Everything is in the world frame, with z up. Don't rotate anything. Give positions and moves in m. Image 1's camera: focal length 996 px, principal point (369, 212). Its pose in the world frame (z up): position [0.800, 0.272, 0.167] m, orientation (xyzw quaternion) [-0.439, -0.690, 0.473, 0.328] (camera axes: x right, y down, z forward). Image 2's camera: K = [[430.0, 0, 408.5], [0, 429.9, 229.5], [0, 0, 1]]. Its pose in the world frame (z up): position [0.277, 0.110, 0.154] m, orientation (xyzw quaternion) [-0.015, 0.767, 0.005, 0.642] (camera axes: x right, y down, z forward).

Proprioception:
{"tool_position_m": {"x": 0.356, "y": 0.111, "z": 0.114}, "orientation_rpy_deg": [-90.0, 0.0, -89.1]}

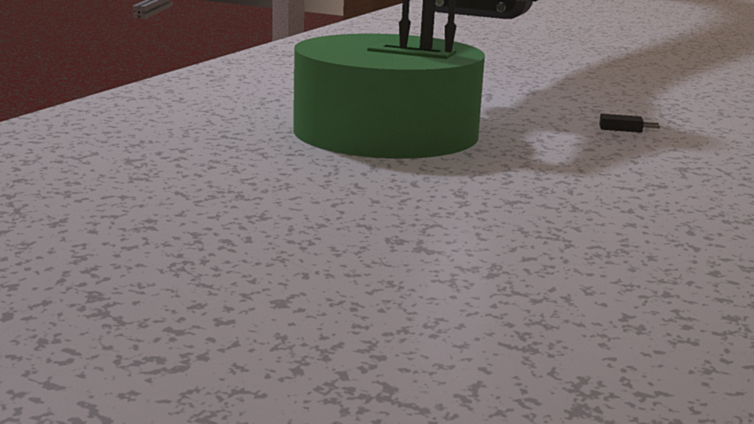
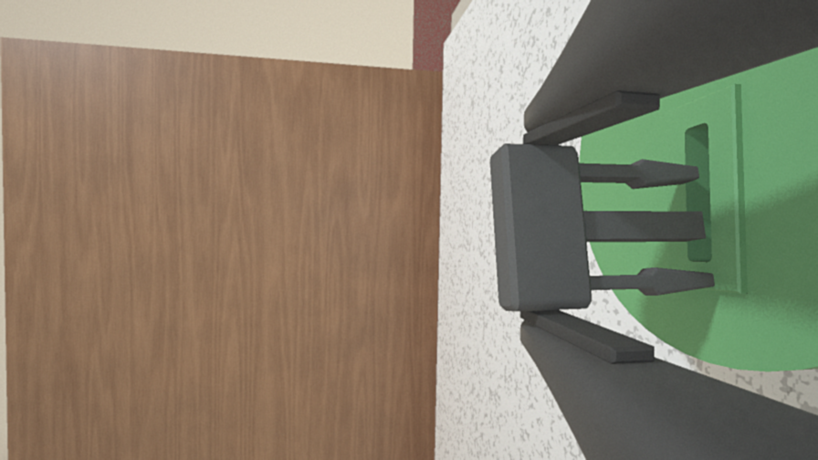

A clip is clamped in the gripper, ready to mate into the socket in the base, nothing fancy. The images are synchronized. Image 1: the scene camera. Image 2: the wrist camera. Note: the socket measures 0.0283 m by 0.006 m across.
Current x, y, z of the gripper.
{"x": 0.356, "y": 0.111, "z": 0.114}

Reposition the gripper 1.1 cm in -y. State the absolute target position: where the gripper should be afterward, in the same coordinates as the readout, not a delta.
{"x": 0.356, "y": 0.100, "z": 0.114}
